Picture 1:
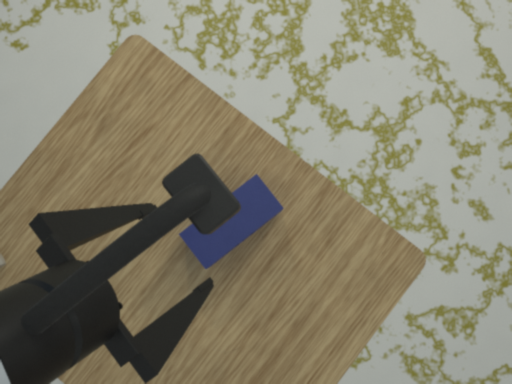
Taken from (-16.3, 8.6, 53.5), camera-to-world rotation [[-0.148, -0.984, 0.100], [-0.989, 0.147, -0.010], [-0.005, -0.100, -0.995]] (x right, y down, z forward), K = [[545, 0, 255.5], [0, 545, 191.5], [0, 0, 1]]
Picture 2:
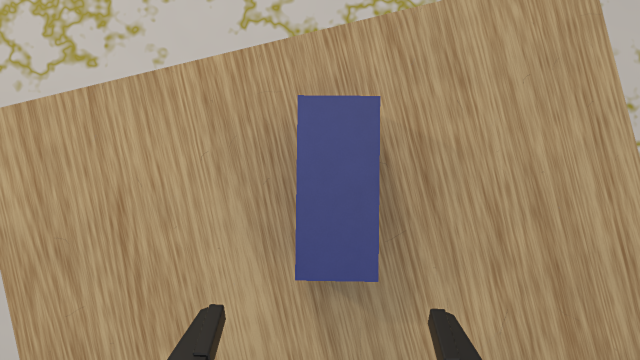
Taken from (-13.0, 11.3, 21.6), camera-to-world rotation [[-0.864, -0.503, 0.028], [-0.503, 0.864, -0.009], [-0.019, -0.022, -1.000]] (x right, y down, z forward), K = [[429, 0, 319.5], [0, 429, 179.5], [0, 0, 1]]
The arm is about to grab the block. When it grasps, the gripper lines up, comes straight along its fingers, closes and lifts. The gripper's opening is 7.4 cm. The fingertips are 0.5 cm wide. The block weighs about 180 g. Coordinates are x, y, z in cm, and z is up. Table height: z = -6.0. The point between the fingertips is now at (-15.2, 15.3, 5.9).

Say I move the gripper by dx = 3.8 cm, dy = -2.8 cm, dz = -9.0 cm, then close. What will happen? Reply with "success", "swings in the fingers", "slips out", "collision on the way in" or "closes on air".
collision on the way in

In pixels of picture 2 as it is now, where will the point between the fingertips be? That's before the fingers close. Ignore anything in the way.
(294, 192)
